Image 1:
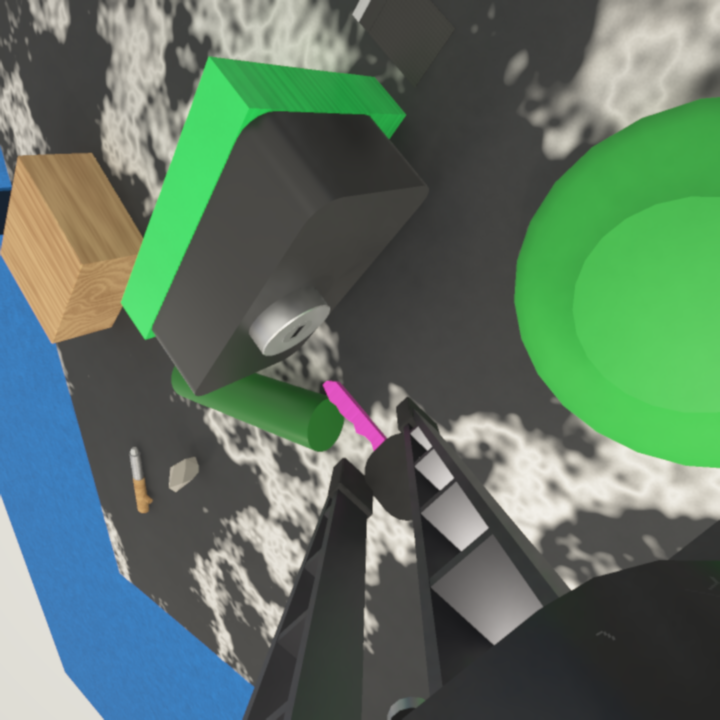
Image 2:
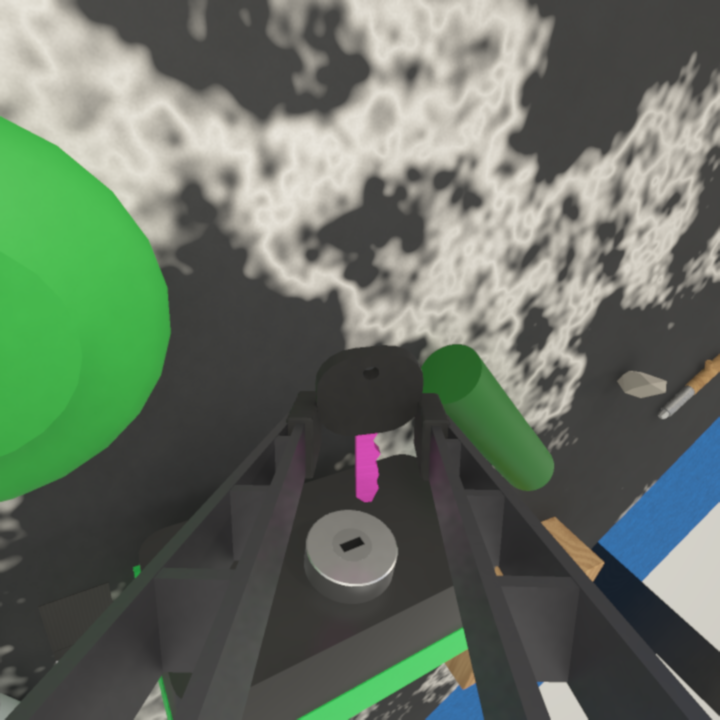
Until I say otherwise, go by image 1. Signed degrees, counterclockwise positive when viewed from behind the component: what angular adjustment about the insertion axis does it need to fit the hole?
+21
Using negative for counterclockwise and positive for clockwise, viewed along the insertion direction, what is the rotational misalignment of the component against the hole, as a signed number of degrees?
+21°
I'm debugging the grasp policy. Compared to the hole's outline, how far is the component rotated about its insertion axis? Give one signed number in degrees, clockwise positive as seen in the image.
21°
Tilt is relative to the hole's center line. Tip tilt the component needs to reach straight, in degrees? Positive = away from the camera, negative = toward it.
-10°
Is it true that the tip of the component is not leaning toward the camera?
Yes
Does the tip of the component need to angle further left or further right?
Further right
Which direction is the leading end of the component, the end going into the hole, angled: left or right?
left
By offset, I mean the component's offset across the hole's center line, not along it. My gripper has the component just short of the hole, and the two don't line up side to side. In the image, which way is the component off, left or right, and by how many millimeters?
Left, 2.2 mm
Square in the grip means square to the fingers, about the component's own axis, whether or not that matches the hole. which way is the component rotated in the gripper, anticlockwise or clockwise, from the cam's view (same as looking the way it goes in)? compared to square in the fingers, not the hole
anticlockwise
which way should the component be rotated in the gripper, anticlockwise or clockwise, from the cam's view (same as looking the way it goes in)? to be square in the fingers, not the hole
clockwise
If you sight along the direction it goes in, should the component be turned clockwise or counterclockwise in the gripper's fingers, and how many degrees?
Clockwise, 10 degrees
